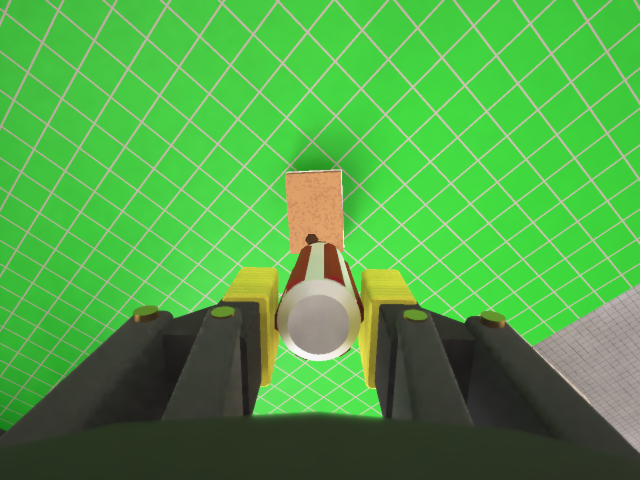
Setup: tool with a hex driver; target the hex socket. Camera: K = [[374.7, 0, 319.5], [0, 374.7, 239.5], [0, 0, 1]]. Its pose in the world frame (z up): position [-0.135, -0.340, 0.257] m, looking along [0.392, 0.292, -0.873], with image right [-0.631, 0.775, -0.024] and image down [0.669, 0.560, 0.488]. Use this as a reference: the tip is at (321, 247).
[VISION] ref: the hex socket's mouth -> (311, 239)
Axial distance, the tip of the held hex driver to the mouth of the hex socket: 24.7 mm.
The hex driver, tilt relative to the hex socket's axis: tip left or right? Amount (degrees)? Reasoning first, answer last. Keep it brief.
Tip at (321, 247)
50 mm back along its center line: (320, 262)
If it were straight, that would be at (317, 276)
The difference has a component of 3.1 px right
At about 2.13 px/mm, that's 3.1 / 2.13 = 1.5 mm
Its back end leans asin(1.5 / 50) = 2° that way, so its tip points left
So: left, 2°
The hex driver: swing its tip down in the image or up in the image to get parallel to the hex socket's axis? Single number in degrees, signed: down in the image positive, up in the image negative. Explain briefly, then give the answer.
Tip at (321, 247)
50 mm back along its center line: (320, 262)
If it were straight, that would be at (317, 276)
The difference has a component of 13.3 px up in the image
At about 2.02 px/mm, that's 13.3 / 2.02 = 6.6 mm
Its back end leans asin(6.6 / 50) = 8° that way, so its tip points down in the image
So: -8
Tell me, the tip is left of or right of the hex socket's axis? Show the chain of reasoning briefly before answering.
Tip at (321, 247), hex socket at (311, 239)
Gap along the axis ≈ 24.7 mm
Pushed straight in, it lands at (322, 237)
Its miss has a component of 10.9 px right
Scale that way ≈ 1.5 px/mm
Offset = 10.9 / 1.5 = 7.3 mm
So: right
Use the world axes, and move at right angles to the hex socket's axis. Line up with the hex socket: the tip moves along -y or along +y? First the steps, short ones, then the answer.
Move right ≈ -7.2 mm, along [-0.64, 0.77, 0.01]
Move down in the image ≈ 1.9 mm, along [0.75, 0.62, 0.25]
y: -7.2 × 0.77 + 1.9 × 0.62 = -4.4 mm
So: -y
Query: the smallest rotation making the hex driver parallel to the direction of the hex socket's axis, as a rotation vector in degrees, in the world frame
[-4, 7, 1]
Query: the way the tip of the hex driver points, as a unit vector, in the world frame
[0.30, 0.23, -0.93]
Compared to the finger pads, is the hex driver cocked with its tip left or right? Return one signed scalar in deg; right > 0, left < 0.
0
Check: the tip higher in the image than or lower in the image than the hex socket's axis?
higher
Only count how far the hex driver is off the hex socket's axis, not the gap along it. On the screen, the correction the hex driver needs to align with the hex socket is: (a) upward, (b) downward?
(b) downward
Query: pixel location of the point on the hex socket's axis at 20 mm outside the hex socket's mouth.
(309, 248)
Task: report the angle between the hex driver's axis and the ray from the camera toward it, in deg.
8°
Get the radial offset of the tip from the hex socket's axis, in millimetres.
7.5 mm
